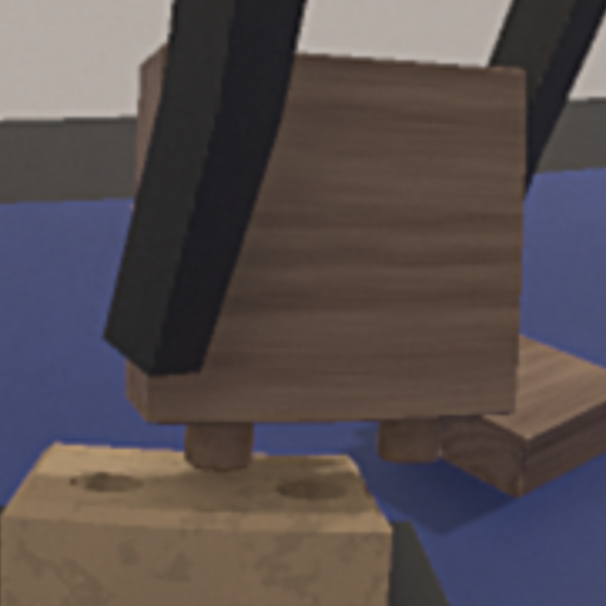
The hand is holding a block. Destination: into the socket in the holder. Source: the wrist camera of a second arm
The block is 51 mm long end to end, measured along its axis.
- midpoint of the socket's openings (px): (209, 487)
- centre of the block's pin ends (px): (316, 462)
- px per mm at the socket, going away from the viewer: 2.1
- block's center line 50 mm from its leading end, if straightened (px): (331, 74)
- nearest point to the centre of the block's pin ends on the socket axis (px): (210, 464)
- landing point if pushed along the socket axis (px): (314, 484)

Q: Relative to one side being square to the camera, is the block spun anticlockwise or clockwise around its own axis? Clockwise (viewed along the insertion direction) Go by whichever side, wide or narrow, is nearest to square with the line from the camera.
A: anticlockwise

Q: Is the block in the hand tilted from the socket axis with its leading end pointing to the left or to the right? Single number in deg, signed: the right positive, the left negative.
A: 0

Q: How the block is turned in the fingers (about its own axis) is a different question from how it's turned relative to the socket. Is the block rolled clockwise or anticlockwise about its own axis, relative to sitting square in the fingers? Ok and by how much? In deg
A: clockwise, 31°

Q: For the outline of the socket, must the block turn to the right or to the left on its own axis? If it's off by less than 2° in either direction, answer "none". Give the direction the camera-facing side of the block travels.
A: left

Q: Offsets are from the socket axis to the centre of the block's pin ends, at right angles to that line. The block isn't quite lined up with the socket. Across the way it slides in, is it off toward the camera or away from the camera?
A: away

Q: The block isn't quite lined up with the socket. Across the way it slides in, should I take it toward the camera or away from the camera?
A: toward
